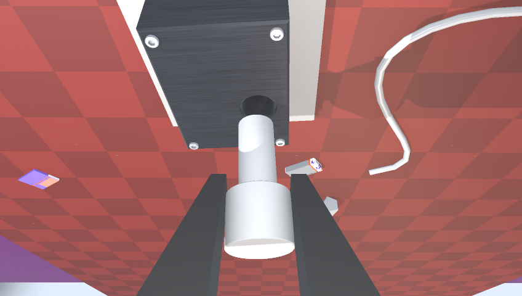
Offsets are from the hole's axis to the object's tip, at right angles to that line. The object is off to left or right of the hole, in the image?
Left

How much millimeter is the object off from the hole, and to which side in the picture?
1 mm to the left

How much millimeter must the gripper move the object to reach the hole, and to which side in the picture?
1 mm to the right

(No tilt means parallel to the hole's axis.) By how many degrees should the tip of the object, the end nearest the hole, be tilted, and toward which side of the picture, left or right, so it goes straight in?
2° to the right

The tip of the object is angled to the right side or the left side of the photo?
It is angled to the left side.

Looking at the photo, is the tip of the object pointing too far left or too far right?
It's pointing too far left.
